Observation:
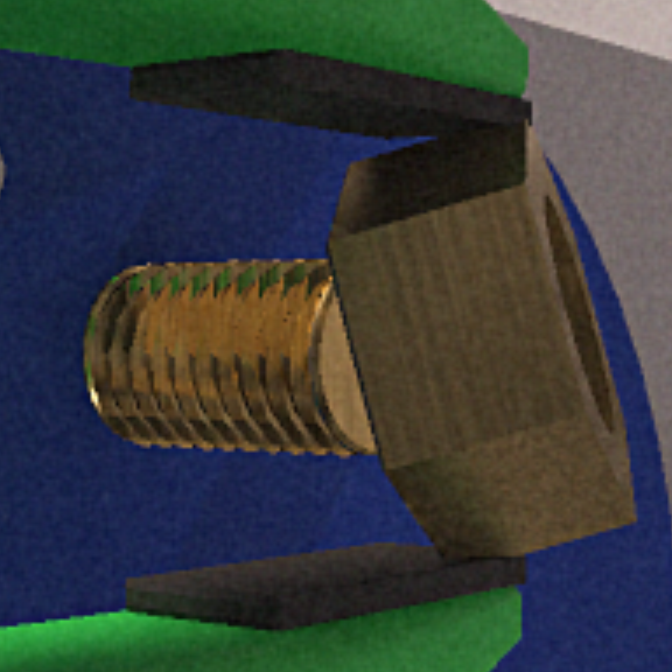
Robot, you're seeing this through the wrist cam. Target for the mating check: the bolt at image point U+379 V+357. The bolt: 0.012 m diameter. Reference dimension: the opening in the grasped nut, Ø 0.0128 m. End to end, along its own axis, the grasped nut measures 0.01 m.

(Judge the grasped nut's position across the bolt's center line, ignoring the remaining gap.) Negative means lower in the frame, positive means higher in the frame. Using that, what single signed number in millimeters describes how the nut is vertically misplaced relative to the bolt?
-0.6 mm
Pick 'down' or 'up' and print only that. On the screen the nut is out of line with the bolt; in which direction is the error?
down
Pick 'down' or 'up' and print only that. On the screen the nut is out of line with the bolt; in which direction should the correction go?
up
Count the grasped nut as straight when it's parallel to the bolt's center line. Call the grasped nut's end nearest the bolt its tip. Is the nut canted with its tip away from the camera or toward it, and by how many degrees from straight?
Tip toward the camera, 26°
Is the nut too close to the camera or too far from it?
Too close
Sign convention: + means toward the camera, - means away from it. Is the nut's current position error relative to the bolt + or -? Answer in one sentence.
The error is +.
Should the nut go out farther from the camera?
Yes
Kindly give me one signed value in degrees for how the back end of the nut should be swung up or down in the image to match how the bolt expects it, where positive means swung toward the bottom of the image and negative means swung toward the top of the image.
+17°
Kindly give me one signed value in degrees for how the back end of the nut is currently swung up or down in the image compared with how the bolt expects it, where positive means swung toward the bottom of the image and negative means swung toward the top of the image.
-17°
